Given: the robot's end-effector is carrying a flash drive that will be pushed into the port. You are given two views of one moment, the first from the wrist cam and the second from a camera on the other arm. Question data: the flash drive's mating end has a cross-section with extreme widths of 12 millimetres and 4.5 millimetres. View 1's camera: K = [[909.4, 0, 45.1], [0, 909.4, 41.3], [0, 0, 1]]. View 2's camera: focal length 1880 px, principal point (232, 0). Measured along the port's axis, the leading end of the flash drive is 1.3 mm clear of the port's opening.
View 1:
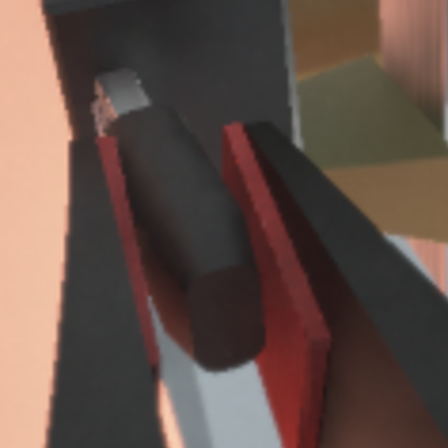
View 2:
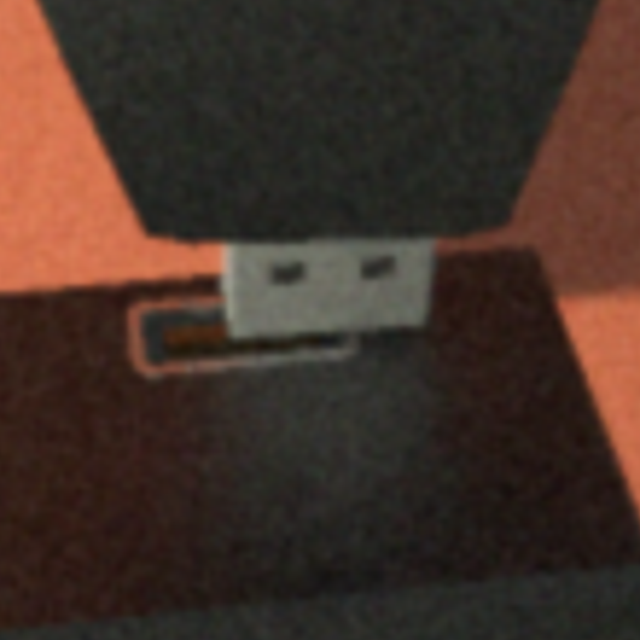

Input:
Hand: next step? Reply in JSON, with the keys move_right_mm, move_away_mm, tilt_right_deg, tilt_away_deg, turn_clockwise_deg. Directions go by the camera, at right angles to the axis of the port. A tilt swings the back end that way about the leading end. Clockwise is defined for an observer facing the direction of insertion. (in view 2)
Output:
{"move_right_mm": -5.0, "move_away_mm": -0.9, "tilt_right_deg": -1, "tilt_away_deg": 8, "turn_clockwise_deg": -2}
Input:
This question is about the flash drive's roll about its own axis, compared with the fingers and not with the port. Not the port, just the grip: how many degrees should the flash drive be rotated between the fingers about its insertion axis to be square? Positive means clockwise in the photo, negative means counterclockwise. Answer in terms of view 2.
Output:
6°
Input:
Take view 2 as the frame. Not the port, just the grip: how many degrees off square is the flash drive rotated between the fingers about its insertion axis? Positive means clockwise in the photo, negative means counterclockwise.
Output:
-6°
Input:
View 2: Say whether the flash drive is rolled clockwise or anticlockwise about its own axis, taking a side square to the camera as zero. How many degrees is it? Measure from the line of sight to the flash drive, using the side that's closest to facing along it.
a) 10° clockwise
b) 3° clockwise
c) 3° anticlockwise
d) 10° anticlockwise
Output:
d
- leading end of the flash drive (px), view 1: (119, 113)
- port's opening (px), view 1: (125, 140)
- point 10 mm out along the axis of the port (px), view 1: (137, 189)
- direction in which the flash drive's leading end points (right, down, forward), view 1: [-0.19, -0.44, 0.88]
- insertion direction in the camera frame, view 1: [-0.05, -0.47, 0.88]
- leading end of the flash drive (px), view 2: (324, 304)
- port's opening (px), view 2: (243, 329)
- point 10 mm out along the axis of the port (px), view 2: (241, 201)
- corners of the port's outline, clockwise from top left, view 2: (138, 311), (337, 293), (350, 348), (144, 367)
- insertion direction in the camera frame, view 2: [0.01, 0.84, 0.54]
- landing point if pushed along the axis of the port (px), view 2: (324, 320)
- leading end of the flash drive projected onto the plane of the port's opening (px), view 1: (118, 107)
